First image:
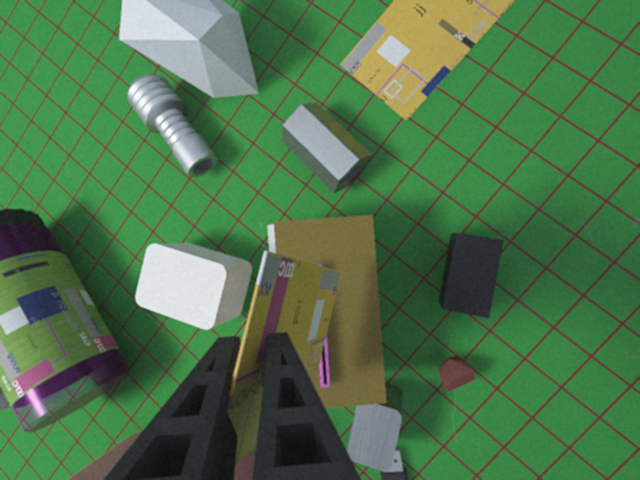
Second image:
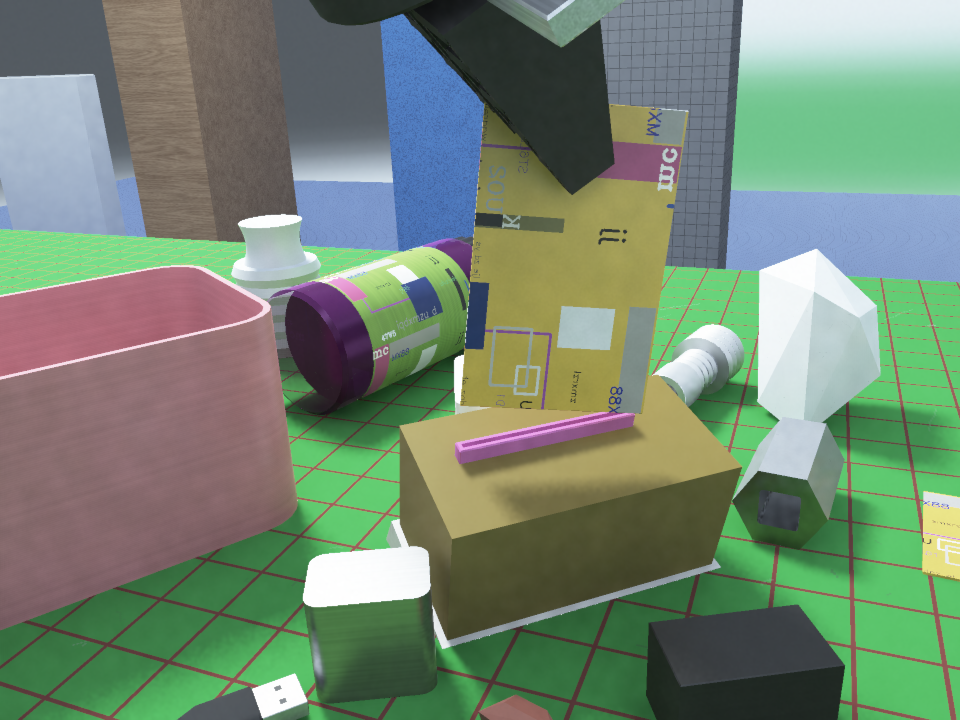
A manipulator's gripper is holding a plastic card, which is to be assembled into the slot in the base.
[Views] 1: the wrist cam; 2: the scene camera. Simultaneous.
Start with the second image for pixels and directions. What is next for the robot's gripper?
Swing the plastic card's rear end 17° towards the camera, pivoting on its tip. Turn it 17° counterclockwise, as seen from its rear end. Shift the plastic card 1 mm left and 2 mm away from the camera. Then guide it straight in.
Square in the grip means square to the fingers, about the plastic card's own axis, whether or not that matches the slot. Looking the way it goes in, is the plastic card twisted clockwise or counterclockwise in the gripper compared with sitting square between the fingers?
It's twisted clockwise in the gripper.
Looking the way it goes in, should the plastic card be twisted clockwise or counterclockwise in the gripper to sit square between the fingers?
It should be twisted counterclockwise in the gripper.
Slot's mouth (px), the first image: x=321, y=325
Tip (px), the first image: x=326, y=330
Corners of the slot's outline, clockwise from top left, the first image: x=315, y=269, x=319, y=268, x=327, y=382, x=323, y=383
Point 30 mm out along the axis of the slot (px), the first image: x=323, y=342
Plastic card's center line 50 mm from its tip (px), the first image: x=289, y=345
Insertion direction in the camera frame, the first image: [-0.03, 0.02, 1.00]
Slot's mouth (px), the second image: x=548, y=427
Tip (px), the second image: x=552, y=409
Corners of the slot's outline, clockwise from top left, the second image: x=463, y=443, x=624, y=409, x=627, y=412, x=465, y=447
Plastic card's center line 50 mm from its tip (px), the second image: x=572, y=239
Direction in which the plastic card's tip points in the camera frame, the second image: [-0.08, 0.95, 0.30]
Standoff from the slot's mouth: 8 mm
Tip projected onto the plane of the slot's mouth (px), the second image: x=549, y=431
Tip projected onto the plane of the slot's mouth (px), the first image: x=325, y=326
